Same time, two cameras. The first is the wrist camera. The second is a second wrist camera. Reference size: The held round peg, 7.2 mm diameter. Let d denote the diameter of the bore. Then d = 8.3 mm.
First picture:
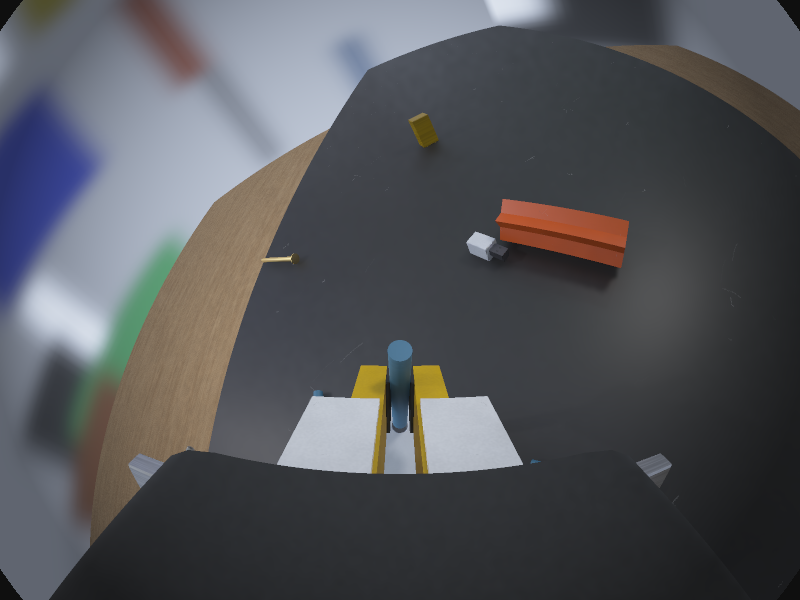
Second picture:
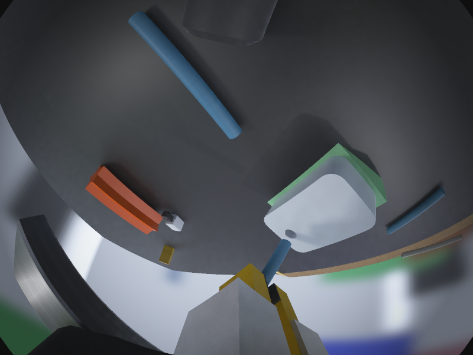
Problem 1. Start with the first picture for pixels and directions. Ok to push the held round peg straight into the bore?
Yes. It's lined up and straight, so push it straight in.
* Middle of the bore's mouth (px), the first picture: [399, 425]
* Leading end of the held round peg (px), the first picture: [399, 421]
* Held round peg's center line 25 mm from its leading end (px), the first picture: [399, 404]
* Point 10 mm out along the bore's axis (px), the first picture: [399, 419]
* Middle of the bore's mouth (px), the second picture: [290, 234]
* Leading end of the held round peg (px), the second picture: [286, 242]
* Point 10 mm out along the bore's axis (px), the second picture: [283, 246]
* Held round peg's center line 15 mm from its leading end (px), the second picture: [274, 262]
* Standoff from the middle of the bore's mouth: 0.72 cm
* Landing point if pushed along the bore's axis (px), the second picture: [290, 234]
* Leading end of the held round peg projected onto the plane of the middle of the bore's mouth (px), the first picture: [399, 425]
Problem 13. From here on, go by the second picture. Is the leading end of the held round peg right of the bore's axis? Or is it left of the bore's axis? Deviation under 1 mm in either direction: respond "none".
none
